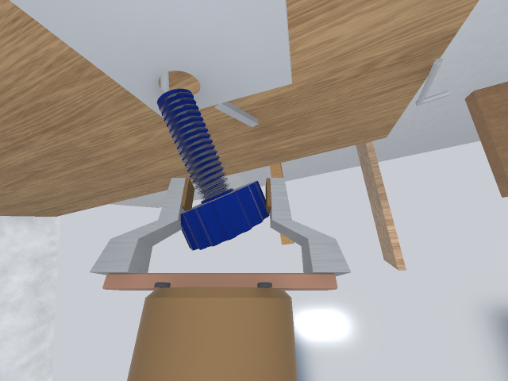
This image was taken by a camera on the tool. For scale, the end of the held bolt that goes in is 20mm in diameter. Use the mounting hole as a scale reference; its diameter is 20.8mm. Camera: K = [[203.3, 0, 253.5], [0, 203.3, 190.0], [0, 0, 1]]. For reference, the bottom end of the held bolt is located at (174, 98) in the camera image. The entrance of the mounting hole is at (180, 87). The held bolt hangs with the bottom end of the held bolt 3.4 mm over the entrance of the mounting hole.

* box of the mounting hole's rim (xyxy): [158, 72, 200, 100]
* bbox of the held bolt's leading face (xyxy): [157, 88, 191, 107]
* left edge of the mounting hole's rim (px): (158, 85)
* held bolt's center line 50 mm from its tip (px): (212, 184)
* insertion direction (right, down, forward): [-0.13, -0.97, 0.20]
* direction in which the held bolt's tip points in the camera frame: [-0.39, -0.92, -0.07]
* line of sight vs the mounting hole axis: 51°
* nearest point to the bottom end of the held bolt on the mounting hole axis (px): (180, 93)
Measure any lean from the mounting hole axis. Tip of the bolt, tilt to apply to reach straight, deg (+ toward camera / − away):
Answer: -9°
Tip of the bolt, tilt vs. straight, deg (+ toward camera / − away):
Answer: 9°
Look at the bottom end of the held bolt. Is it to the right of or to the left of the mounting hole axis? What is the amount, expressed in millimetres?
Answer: left, 3 mm
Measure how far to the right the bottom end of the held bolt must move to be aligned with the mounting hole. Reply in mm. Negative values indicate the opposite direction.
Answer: +3
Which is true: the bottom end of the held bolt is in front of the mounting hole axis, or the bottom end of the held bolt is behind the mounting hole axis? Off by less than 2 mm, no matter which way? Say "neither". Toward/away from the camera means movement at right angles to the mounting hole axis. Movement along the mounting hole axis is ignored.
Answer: behind
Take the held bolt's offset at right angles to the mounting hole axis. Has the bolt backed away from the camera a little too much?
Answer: Yes
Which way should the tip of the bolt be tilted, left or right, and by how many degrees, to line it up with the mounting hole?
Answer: Right, 19 degrees
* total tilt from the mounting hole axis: 21°
